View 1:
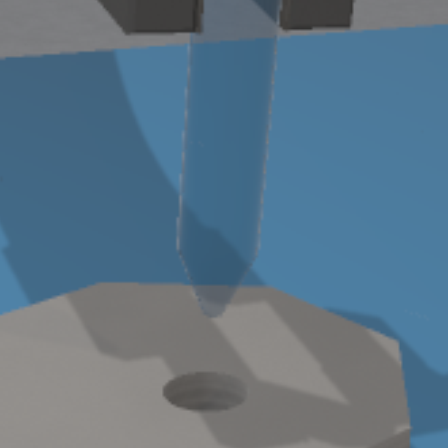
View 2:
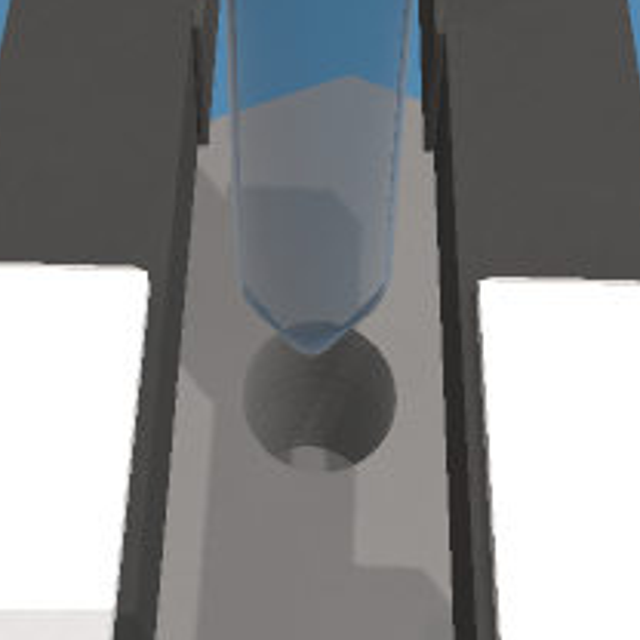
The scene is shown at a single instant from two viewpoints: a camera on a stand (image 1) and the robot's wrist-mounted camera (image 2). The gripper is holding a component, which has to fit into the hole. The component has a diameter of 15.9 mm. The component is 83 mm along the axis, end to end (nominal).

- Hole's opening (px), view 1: [206, 391]
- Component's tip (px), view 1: [212, 312]
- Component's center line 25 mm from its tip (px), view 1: [221, 199]
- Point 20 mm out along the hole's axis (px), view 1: [207, 301]
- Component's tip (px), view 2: [311, 338]
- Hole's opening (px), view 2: [319, 394]
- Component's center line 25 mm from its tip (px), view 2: [314, 200]
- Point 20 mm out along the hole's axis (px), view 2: [326, 315]
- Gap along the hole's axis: 16.9 mm
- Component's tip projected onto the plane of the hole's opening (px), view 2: [305, 403]
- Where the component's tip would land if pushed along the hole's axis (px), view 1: [211, 387]

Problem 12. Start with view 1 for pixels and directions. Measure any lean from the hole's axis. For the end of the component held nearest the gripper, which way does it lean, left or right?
right

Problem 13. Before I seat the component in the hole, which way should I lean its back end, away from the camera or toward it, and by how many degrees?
Away from the camera, by 4.7 degrees.

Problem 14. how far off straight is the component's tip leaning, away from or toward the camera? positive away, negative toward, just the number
+4.7°

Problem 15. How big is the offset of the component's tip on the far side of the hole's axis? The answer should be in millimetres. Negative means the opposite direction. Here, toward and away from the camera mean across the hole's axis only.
+1.6

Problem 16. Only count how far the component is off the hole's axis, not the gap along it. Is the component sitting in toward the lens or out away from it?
out
